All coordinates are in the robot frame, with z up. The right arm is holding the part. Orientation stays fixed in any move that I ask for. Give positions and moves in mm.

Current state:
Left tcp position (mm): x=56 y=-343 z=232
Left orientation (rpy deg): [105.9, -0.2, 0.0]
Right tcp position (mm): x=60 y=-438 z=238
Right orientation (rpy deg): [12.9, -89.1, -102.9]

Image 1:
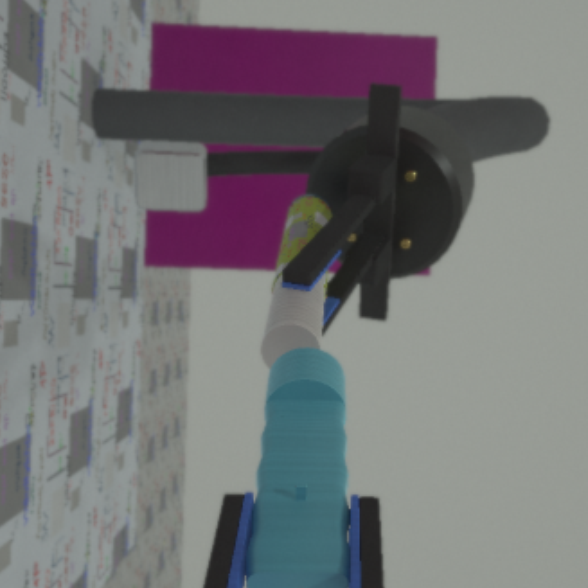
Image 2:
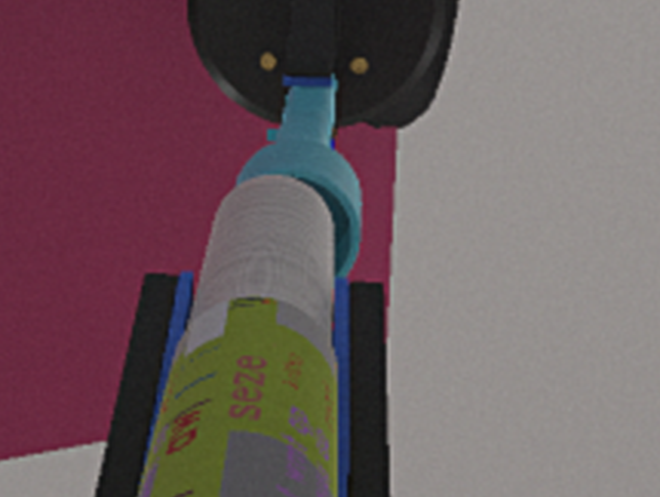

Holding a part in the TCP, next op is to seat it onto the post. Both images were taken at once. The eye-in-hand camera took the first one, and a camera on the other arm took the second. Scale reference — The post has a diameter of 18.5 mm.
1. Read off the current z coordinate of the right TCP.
238
